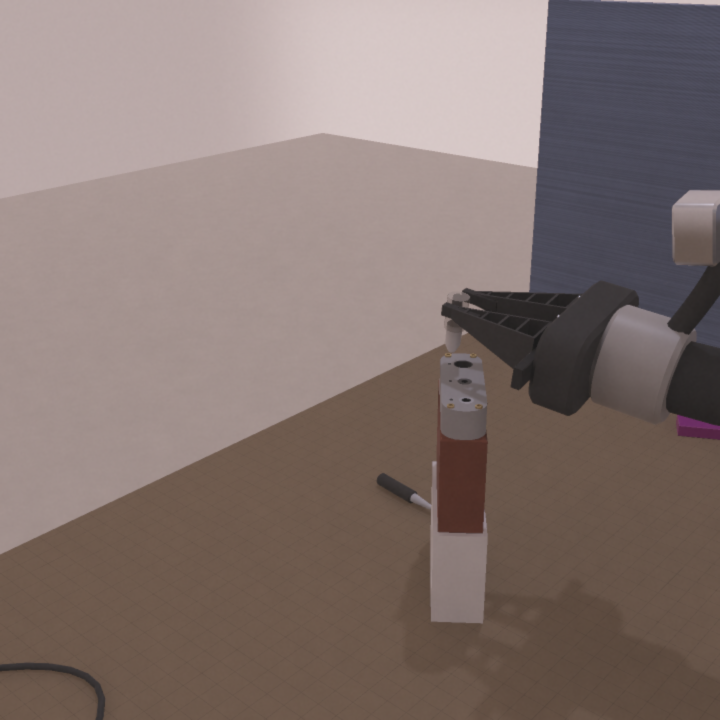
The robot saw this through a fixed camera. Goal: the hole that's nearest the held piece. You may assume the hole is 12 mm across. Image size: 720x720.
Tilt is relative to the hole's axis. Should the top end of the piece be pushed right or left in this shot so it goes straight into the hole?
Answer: Left.
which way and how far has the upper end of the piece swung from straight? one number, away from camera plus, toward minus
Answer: -6°
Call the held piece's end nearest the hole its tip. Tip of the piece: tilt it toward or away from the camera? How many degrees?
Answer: Toward, 6°
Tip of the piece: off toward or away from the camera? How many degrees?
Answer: Away, 6°
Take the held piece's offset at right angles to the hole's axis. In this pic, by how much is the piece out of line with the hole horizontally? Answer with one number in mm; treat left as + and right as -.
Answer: +8.2 mm
